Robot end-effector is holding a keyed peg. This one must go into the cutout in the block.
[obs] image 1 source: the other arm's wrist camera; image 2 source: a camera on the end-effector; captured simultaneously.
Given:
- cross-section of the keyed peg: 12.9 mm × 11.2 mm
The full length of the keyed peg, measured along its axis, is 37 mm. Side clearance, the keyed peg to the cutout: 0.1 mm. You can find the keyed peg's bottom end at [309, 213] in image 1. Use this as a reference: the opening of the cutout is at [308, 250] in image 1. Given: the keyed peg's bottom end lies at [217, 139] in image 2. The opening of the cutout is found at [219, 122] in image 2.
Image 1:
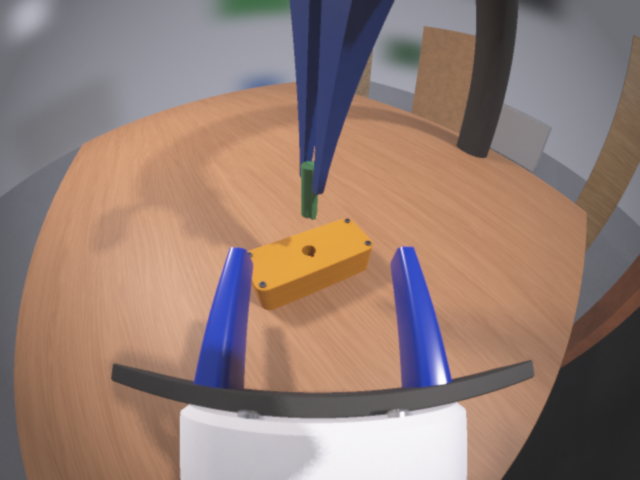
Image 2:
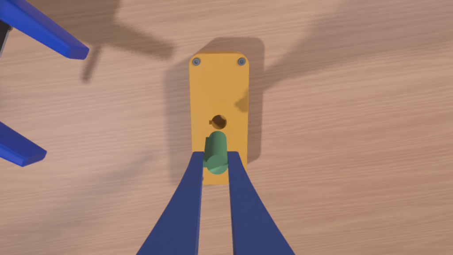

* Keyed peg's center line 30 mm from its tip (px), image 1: [310, 175]
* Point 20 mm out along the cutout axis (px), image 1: [308, 231]
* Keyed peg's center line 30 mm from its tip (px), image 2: [217, 159]
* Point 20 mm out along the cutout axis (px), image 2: [219, 130]
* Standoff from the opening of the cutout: 38 mm
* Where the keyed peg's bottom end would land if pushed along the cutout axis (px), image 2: [217, 121]
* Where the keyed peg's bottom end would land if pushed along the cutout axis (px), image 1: [309, 251]
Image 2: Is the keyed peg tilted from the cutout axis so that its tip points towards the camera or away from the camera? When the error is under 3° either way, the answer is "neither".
neither
